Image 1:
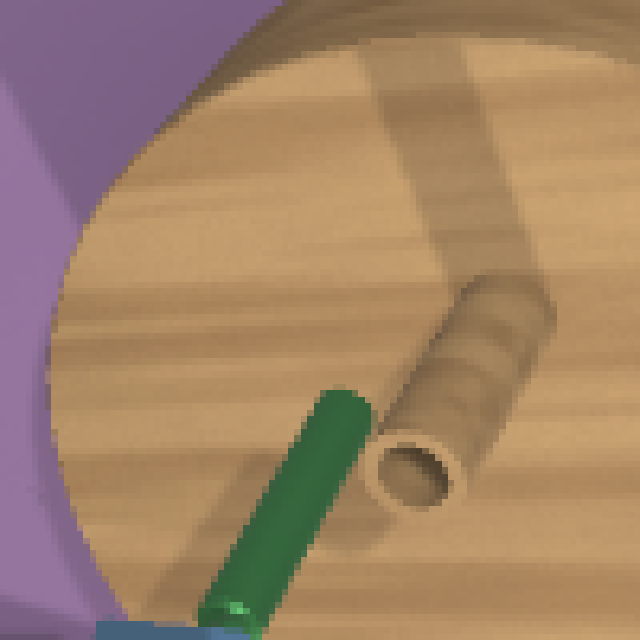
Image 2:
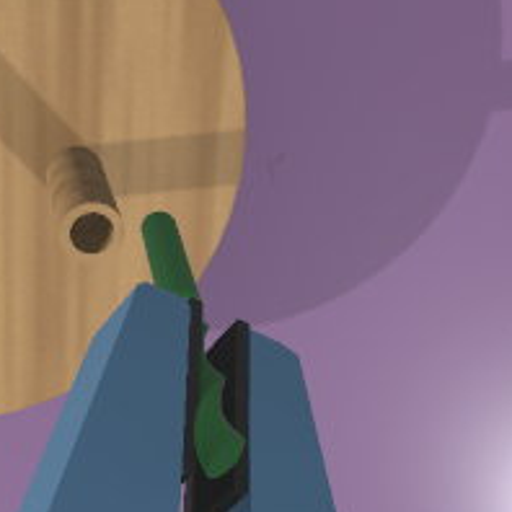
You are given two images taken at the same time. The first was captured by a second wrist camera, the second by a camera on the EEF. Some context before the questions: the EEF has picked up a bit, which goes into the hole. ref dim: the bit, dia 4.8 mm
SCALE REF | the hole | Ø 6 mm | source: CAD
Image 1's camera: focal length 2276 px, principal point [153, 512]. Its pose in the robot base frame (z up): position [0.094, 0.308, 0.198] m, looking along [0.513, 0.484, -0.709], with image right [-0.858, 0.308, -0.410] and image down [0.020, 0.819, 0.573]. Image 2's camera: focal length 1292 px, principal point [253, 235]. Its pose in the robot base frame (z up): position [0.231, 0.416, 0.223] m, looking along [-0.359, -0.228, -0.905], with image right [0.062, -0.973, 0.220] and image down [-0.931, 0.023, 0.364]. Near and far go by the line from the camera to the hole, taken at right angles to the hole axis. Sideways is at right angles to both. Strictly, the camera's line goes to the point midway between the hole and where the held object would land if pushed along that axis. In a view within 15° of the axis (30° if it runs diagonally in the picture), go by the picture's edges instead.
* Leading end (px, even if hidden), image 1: [347, 410]
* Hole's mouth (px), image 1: [413, 476]
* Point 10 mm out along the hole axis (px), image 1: [369, 551]
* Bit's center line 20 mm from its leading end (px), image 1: [255, 577]
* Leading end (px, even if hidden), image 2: [158, 226]
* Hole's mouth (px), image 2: [92, 233]
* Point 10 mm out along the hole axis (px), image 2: [100, 262]
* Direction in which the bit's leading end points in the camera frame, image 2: [-0.17, -0.38, 0.91]
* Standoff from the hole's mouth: 3.3 mm
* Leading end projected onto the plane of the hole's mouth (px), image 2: [154, 218]
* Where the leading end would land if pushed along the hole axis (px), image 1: [362, 387]
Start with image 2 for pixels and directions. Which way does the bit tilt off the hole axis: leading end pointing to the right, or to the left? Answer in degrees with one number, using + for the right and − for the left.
3
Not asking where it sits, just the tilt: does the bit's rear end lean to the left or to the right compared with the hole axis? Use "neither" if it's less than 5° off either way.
neither
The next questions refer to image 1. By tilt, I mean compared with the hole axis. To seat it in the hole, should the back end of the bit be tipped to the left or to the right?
left
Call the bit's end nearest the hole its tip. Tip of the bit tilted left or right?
Left
